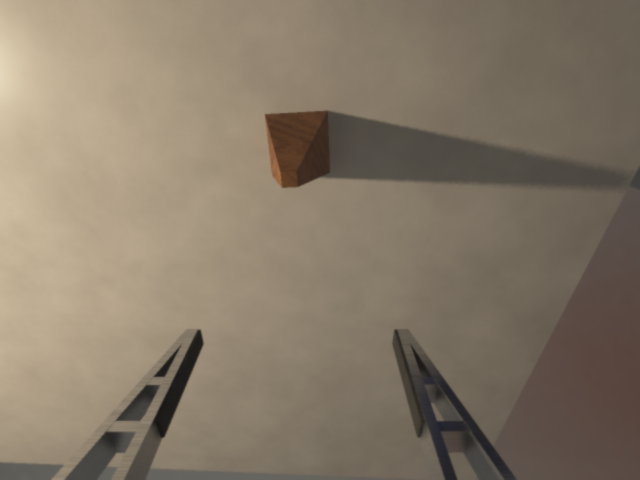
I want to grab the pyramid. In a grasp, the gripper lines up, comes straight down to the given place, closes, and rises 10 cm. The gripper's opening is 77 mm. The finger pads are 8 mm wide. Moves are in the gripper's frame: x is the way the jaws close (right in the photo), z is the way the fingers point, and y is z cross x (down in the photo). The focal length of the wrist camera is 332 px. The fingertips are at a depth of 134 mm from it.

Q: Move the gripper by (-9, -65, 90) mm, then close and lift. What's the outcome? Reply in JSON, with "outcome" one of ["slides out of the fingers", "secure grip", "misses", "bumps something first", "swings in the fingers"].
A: {"outcome": "misses"}

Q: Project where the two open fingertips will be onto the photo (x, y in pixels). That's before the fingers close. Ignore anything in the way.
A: (219, 131) and (357, 131)

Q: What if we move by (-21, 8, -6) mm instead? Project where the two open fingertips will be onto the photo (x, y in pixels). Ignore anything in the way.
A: (147, 362) and (341, 362)

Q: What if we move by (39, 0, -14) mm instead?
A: (296, 362) and (505, 362)
